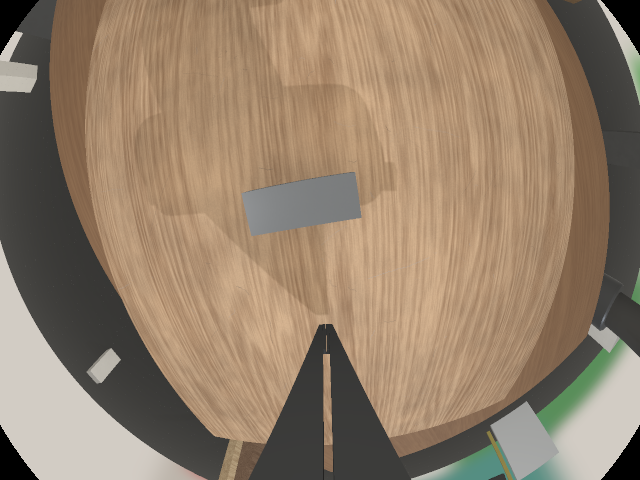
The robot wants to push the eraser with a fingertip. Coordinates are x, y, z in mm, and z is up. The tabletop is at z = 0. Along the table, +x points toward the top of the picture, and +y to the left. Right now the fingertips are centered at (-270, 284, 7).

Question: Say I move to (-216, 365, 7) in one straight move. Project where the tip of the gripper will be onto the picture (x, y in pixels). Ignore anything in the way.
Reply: (185, 240)

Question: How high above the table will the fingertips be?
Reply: 7 mm

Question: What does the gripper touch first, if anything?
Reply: Nothing

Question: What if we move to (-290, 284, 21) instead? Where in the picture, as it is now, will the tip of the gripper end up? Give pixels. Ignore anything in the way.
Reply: (325, 364)
